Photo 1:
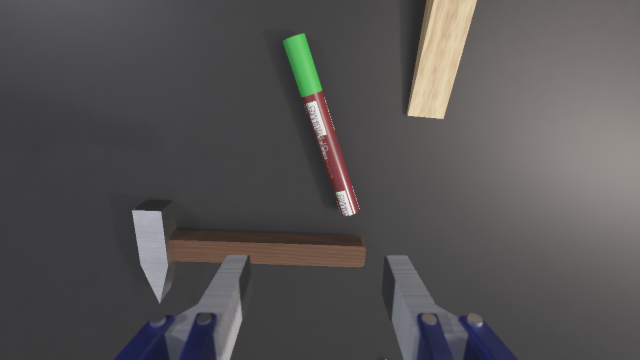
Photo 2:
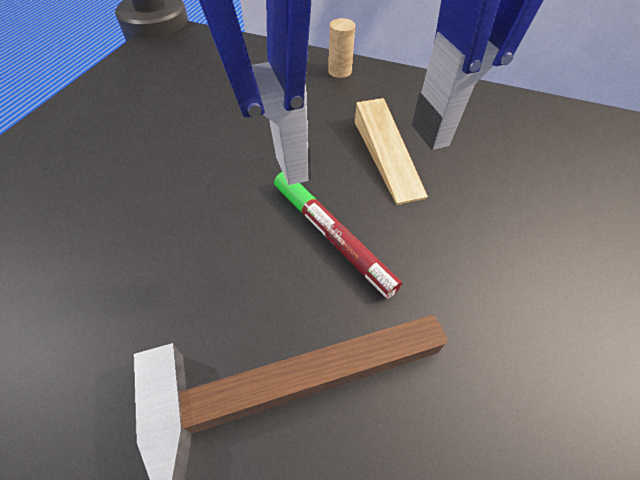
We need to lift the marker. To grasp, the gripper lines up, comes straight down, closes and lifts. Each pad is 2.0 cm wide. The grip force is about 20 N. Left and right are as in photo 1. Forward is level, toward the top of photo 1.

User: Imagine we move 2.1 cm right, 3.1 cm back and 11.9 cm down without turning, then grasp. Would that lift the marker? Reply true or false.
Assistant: false

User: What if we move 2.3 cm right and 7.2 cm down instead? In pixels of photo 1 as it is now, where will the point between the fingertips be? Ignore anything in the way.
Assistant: (352, 210)

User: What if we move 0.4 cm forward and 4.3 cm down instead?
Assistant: (317, 223)
